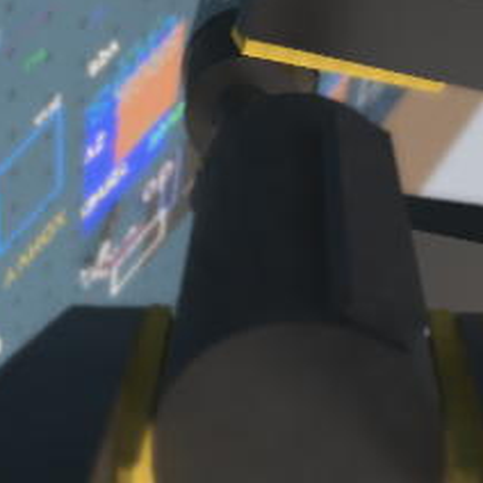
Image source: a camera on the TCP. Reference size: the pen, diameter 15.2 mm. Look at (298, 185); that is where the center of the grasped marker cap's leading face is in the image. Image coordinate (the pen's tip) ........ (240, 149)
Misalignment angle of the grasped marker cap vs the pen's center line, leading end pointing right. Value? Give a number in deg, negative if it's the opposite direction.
0
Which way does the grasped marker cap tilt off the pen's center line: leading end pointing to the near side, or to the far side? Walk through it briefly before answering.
If it were straight, the grasped marker cap would be seen about 21° from end-on
It's seen about 19° from end-on
Its rear end leans 21 - 19 = 2° to the near side, so its leading end points to the far side
Final answer: Far side
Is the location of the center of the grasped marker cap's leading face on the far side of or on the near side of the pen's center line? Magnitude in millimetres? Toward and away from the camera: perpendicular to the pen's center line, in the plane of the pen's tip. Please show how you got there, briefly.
Leading end at (298, 185), pen at (240, 149)
Gap along the axis ≈ 7.2 mm
Pushed straight on, it lands at (298, 161)
Its miss has a component of 7.4 px to the far side
Scale that way ≈ 9.09 px/mm
Offset = 7.4 / 9.09 = 0.8 mm
Final answer: 0.8 mm to the far side
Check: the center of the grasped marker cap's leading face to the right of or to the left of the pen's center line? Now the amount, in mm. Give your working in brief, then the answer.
Leading end at (298, 185), pen at (240, 149)
Gap along the axis ≈ 7.2 mm
Pushed straight on, it lands at (298, 161)
Its miss has a component of 58.7 px right
Scale that way ≈ 9.63 px/mm
Offset = 58.7 / 9.63 = 6.1 mm
Final answer: 6.1 mm right
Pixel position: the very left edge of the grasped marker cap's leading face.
(201, 177)
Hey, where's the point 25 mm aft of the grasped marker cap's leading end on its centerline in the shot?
(298, 279)
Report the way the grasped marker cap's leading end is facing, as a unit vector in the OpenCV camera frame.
[0.02, -0.35, 0.94]
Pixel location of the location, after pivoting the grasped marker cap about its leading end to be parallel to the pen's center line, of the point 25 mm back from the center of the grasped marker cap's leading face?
(295, 289)
